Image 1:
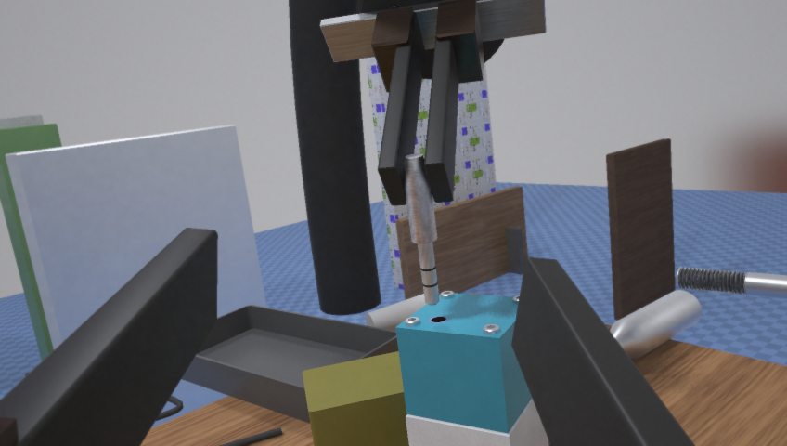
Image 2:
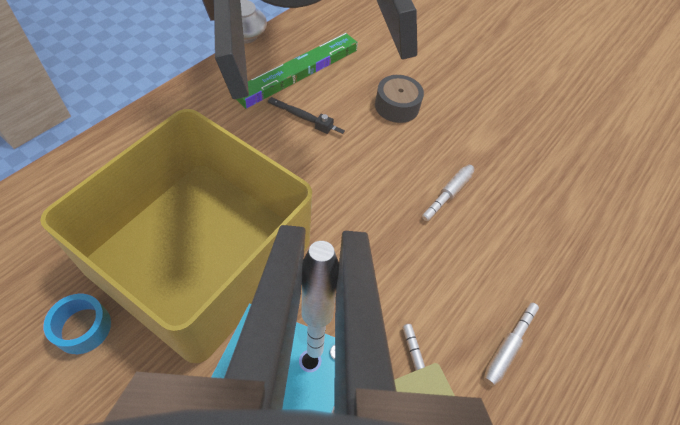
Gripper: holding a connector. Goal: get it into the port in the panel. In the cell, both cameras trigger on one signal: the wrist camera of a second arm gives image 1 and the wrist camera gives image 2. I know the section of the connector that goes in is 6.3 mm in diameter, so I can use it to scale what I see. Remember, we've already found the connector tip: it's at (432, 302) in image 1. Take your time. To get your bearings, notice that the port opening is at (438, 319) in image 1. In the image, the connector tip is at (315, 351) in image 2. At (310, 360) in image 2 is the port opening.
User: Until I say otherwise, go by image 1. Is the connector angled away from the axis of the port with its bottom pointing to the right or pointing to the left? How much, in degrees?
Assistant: right, 1 degree
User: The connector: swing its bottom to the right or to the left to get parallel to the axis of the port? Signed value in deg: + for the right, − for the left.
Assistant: -1
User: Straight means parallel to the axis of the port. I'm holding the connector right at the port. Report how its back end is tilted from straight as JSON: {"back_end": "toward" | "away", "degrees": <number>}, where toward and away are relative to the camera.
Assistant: {"back_end": "toward", "degrees": 8}
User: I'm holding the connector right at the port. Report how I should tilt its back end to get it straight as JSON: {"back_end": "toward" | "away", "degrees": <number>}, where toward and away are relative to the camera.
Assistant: {"back_end": "away", "degrees": 8}
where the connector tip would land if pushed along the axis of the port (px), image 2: (314, 357)
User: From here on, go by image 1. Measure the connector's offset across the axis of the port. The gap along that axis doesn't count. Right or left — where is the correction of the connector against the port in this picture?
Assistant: Right
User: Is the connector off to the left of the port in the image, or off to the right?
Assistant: It's off to the left.
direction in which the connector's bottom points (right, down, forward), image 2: [-0.07, 0.65, 0.76]
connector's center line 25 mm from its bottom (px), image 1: (425, 249)
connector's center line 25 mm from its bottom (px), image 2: (317, 320)
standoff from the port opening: 8 mm
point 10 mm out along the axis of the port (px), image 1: (436, 297)
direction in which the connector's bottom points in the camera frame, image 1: [0.14, 0.93, 0.33]
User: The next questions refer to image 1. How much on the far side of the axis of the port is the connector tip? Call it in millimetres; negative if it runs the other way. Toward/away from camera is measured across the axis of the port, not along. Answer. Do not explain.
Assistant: -1
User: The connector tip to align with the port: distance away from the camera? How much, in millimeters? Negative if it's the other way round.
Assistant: +1
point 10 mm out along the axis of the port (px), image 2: (310, 353)
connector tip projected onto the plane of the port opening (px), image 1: (434, 321)
